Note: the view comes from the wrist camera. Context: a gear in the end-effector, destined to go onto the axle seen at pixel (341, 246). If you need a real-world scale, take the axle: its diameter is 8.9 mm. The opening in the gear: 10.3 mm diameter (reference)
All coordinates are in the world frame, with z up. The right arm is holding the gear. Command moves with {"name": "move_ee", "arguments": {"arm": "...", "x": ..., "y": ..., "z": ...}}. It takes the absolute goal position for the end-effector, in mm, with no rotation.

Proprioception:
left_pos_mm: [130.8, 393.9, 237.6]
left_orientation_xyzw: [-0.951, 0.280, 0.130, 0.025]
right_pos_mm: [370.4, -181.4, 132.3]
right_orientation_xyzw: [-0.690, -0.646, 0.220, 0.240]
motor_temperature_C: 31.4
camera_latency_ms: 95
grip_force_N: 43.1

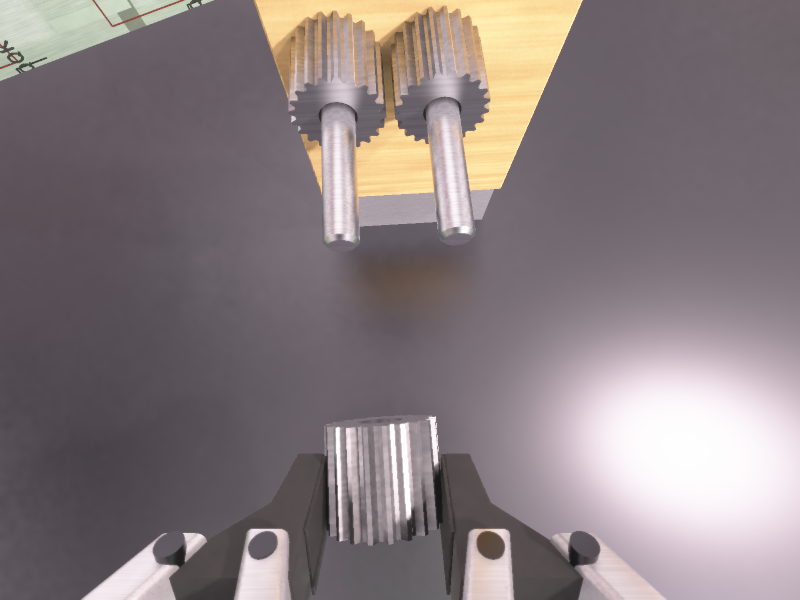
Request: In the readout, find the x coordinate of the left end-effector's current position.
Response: 130.8 mm
